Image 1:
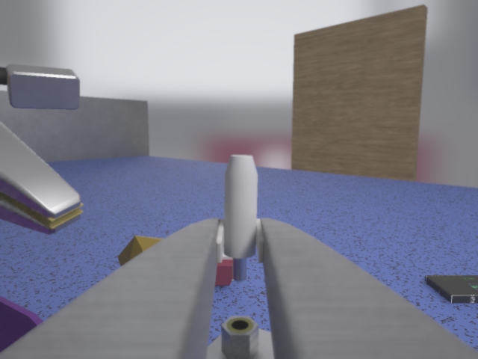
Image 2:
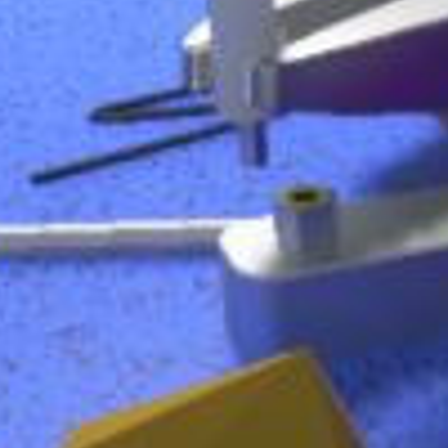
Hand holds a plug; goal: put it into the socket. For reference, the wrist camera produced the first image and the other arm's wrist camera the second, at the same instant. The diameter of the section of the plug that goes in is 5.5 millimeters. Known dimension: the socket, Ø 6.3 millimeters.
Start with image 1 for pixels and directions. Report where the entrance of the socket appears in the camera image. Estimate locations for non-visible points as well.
[239, 325]
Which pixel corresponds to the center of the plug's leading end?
[239, 279]
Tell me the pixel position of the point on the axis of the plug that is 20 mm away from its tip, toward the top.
[240, 230]
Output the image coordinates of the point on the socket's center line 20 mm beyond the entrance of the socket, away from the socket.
[240, 271]
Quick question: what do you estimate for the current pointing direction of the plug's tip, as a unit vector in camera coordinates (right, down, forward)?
[-0.02, 0.99, 0.12]
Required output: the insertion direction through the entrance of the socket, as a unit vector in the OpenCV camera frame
[0.00, 0.99, 0.13]
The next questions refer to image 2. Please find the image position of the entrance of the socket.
[304, 195]
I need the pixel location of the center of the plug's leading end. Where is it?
[255, 166]
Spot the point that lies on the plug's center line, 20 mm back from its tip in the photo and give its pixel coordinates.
[246, 64]
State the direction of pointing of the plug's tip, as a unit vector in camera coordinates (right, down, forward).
[0.03, 0.91, 0.42]
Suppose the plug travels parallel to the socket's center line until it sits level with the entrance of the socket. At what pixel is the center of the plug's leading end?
[259, 218]
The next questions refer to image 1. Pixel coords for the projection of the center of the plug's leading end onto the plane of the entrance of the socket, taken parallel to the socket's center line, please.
[239, 305]
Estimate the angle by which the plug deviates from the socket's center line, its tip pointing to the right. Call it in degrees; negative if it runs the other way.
-1
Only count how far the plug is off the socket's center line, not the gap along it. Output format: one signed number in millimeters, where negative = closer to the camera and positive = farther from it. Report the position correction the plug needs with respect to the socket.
-13.2
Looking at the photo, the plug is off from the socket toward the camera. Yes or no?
No
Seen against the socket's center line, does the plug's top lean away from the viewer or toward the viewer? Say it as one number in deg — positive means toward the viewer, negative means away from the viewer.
-1
